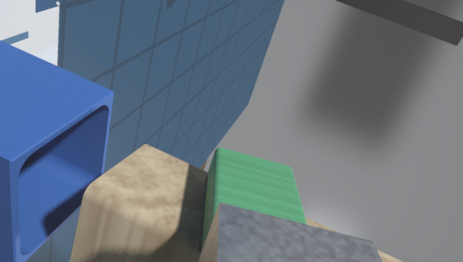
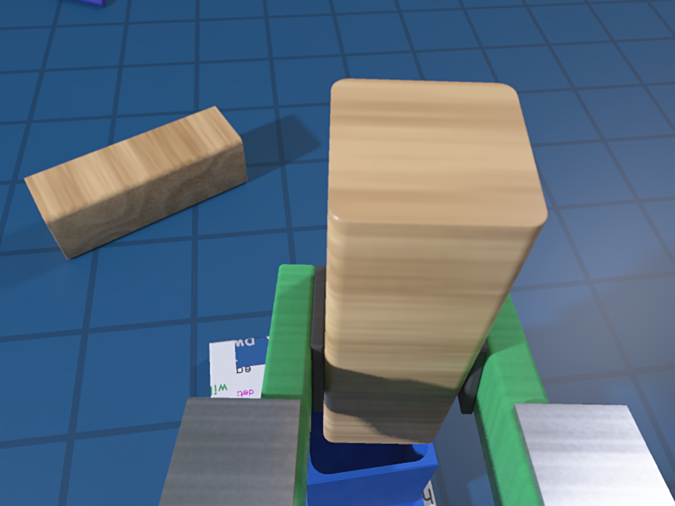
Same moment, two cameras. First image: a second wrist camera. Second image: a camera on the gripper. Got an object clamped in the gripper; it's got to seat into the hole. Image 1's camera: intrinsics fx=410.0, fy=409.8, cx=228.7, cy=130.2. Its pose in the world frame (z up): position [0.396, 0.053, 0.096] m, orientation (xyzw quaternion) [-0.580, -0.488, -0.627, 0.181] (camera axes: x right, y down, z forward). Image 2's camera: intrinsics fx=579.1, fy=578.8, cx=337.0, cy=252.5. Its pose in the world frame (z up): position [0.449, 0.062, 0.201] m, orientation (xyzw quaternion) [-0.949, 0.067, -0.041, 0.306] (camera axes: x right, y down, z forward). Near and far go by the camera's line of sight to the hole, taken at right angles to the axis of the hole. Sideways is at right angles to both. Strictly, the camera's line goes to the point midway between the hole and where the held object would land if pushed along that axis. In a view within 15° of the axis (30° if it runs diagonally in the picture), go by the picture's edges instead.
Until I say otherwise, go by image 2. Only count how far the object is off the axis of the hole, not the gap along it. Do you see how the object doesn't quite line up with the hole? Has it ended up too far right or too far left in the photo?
It's ended up too far right.
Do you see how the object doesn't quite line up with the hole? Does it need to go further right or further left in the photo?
It needs to go further left.
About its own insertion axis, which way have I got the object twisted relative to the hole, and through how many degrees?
Clockwise, through 9 degrees.
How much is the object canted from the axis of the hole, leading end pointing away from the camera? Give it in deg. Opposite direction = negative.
0
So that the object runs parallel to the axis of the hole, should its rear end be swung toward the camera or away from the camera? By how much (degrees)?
0 degrees
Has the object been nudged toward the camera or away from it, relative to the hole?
Away from it
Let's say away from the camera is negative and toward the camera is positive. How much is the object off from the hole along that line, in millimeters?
-1.5 mm
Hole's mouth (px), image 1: (67, 177)
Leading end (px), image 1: (109, 207)
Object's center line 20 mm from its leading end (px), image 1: (182, 243)
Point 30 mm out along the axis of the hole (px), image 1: (177, 231)
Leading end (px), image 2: (378, 389)
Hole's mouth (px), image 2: (362, 409)
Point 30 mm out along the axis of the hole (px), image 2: (371, 360)
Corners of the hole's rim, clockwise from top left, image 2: (298, 364), (405, 351), (431, 459), (312, 476)
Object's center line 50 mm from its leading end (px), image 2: (401, 281)
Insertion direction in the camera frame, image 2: [-0.04, 0.59, 0.81]
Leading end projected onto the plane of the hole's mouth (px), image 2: (374, 406)
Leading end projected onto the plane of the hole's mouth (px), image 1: (67, 186)
